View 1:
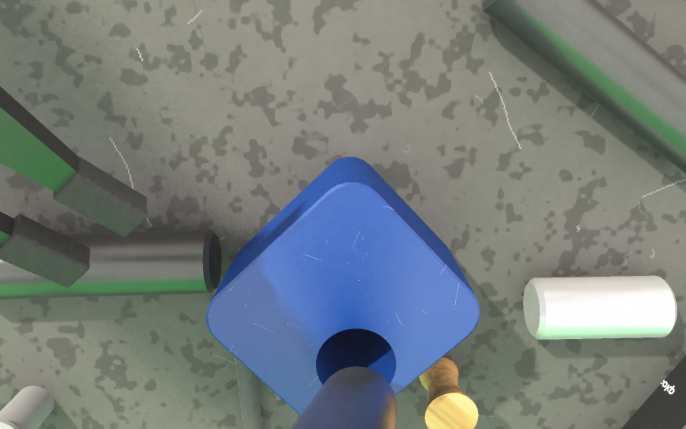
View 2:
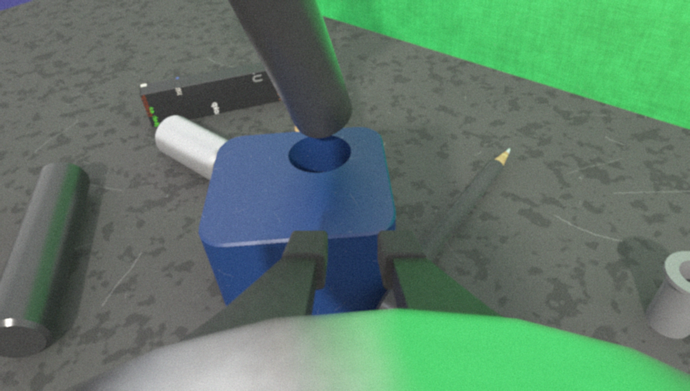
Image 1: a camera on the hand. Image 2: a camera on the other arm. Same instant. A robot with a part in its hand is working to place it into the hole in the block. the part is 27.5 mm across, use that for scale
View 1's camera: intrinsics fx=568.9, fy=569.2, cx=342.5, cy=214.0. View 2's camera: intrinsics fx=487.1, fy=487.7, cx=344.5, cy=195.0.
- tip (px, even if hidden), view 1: (357, 406)
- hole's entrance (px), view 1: (356, 365)
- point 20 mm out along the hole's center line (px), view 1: (357, 395)
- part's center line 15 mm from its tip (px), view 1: (353, 416)
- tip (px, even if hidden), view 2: (323, 115)
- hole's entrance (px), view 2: (319, 152)
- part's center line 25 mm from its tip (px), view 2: (308, 79)
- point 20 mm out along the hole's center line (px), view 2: (315, 117)
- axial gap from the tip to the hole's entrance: 18.1 mm
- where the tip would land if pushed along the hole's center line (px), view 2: (327, 147)
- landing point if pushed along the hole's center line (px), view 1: (356, 378)
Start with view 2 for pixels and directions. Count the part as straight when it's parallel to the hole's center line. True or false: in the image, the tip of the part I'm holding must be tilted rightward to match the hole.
False
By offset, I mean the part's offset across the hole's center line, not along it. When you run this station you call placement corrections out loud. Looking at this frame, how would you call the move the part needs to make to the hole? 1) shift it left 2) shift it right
1
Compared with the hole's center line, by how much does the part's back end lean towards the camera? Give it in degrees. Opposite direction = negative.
19
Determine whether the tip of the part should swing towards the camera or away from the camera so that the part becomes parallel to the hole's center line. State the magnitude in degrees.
19 degrees towards
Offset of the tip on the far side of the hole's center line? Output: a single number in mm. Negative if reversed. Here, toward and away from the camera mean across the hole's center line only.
3.9
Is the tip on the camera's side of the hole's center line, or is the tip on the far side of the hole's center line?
far side
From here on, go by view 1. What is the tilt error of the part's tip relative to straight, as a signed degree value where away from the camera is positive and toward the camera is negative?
+22°
